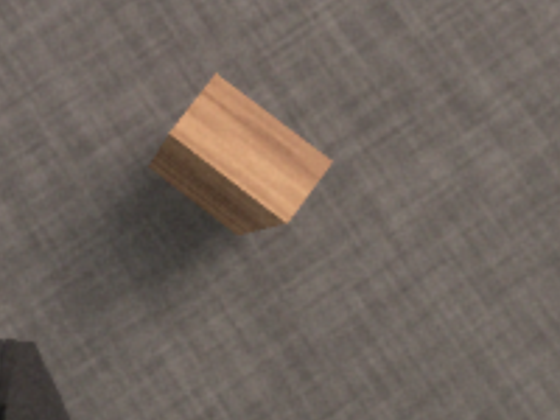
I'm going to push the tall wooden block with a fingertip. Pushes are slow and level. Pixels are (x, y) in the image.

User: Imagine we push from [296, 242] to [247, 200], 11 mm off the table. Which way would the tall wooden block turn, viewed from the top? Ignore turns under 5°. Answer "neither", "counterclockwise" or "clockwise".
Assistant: neither
